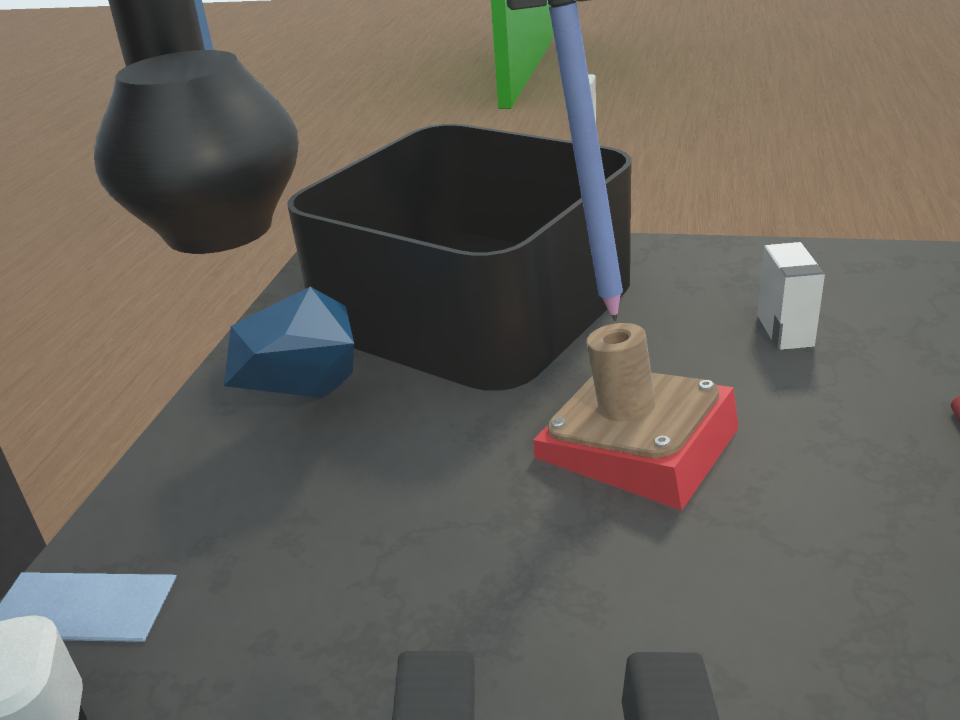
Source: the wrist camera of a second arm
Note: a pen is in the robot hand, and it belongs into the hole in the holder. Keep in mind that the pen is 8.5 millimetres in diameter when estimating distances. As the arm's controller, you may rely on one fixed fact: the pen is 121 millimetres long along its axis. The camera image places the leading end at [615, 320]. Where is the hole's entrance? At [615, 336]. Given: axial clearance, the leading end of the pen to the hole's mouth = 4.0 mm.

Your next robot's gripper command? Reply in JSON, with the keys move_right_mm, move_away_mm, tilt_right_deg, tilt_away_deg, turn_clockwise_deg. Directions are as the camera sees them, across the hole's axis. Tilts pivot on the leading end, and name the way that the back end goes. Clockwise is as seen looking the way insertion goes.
{"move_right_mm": -0.8, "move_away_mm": -4.5, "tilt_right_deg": 0, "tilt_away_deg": 0, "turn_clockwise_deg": 0}
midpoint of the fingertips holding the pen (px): [559, 2]
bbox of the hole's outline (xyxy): [602, 330, 628, 342]
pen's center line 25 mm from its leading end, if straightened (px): [604, 256]
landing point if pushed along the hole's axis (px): [616, 330]
